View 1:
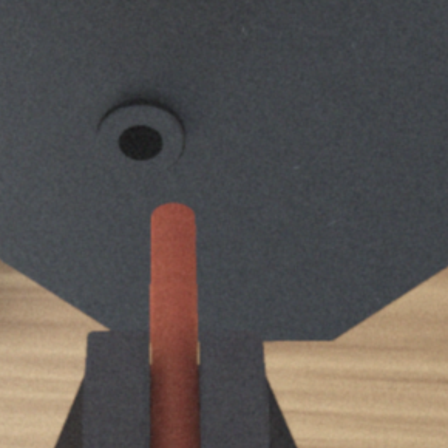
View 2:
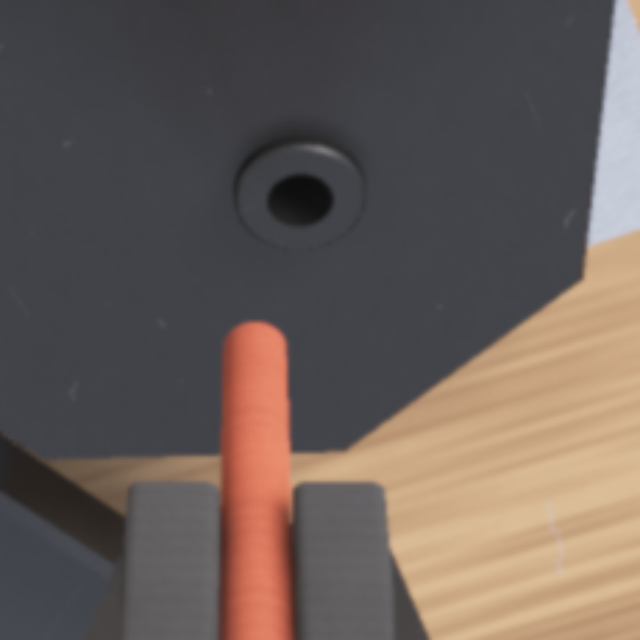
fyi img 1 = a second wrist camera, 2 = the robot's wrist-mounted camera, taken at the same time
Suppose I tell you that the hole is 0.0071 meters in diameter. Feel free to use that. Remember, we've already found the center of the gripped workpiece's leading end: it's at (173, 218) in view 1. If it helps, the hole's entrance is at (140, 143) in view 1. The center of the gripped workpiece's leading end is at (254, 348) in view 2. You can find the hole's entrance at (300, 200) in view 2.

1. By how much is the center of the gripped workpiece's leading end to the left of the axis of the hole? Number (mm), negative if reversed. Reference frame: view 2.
5
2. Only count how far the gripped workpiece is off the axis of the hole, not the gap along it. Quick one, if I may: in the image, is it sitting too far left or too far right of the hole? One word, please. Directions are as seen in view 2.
left
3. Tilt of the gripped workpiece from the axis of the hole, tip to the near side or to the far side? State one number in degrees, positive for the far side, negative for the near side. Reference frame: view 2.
6
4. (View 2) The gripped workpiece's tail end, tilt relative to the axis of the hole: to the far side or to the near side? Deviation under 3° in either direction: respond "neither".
Near side
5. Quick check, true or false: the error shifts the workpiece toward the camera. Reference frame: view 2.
False
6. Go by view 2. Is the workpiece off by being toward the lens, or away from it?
Away from the lens, 2 mm.
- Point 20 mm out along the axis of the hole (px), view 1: (137, 227)
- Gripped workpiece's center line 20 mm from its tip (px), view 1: (174, 330)
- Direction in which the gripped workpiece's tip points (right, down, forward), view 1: [0.06, -0.72, 0.69]
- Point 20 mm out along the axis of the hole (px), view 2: (307, 323)
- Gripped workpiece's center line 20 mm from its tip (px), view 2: (255, 479)
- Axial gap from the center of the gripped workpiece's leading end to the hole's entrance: 21 mm
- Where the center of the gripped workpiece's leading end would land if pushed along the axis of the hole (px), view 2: (251, 219)
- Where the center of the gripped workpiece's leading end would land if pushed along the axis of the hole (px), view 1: (173, 130)
